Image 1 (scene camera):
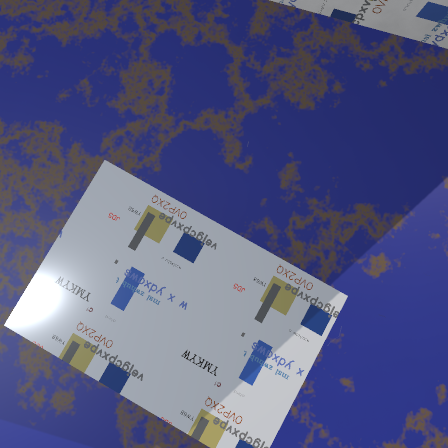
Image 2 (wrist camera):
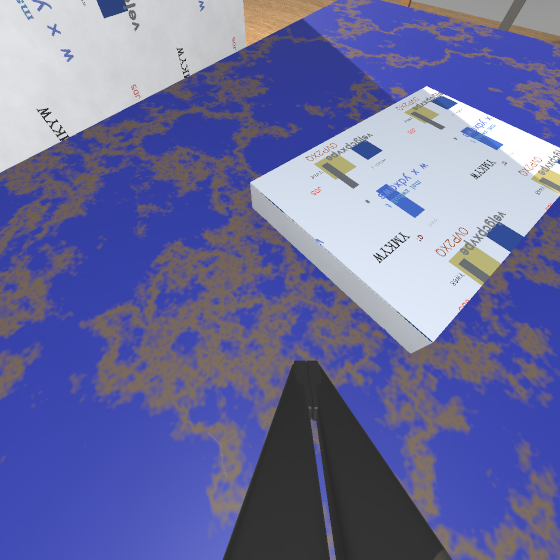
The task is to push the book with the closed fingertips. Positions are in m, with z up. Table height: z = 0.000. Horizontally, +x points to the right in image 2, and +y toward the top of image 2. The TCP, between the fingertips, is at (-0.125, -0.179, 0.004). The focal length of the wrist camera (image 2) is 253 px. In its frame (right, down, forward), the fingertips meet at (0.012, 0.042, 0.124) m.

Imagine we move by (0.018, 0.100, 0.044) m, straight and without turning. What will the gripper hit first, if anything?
Nothing

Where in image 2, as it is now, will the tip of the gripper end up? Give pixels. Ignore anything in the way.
(338, 154)
